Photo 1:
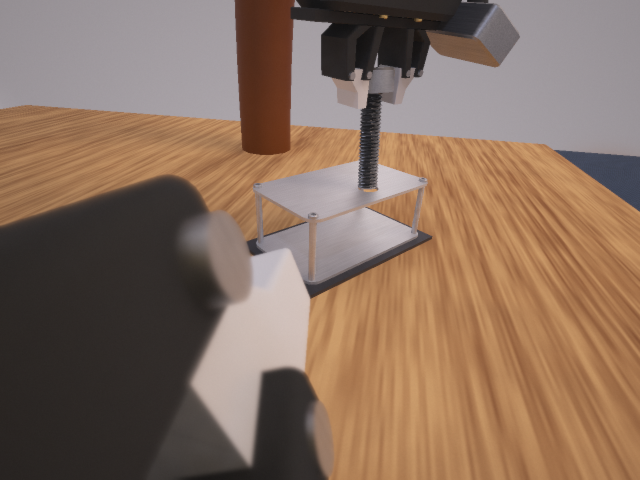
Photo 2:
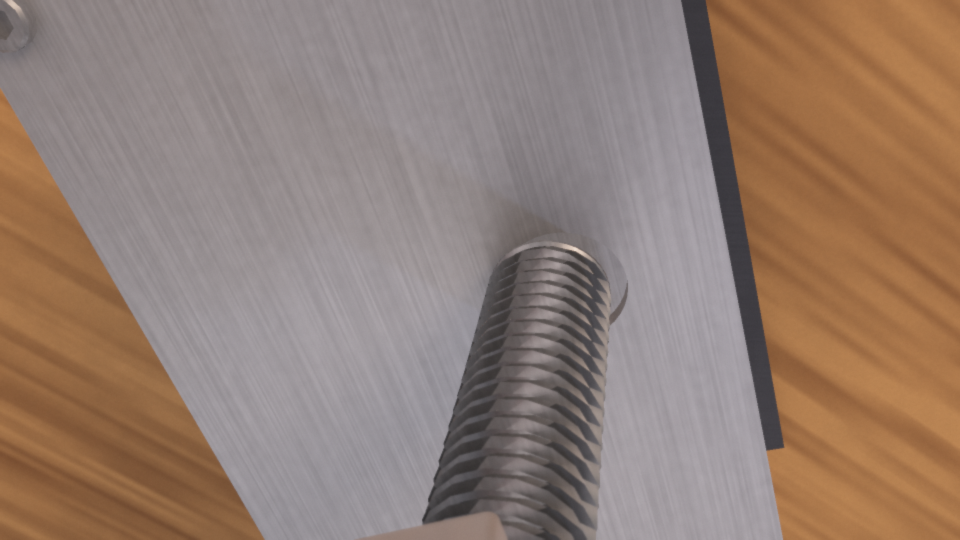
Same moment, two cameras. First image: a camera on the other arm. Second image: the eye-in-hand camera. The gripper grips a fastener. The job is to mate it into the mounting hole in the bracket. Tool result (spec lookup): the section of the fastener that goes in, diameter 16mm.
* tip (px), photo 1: [367, 186]
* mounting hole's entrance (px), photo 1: [368, 188]
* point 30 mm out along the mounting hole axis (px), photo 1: [372, 150]
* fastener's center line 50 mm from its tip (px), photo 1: [370, 120]
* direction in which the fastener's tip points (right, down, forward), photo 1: [0.01, 0.90, 0.43]
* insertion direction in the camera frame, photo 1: [-0.03, 0.87, 0.48]
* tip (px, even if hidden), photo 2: [549, 290]
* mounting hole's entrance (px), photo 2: [562, 289]
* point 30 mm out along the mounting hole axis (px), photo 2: [560, 450]
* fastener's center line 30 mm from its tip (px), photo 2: [522, 454]
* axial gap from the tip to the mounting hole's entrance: 0.7 mm
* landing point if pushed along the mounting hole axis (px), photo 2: [549, 287]
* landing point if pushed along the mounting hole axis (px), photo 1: [367, 187]
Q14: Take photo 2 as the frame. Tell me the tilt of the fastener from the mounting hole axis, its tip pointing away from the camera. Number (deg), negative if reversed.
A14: -0.9
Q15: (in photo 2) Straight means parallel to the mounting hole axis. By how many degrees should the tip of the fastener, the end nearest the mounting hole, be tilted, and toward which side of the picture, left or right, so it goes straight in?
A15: 4.0° to the left
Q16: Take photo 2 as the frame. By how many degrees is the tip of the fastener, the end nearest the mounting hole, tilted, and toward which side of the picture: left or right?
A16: 4.0° to the right
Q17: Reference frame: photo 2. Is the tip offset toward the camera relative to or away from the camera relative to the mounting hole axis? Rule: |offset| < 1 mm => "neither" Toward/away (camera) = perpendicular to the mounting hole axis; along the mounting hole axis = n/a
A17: neither
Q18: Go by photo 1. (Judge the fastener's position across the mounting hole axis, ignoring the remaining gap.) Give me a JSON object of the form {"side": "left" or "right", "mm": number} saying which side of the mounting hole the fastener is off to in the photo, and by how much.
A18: {"side": "left", "mm": 0.7}
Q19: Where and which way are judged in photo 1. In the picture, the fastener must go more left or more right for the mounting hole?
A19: More right
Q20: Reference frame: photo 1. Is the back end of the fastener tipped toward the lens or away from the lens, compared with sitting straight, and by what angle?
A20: Away from the lens, 2.9°
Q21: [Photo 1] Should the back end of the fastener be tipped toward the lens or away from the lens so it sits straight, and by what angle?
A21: Toward the lens, 2.9°
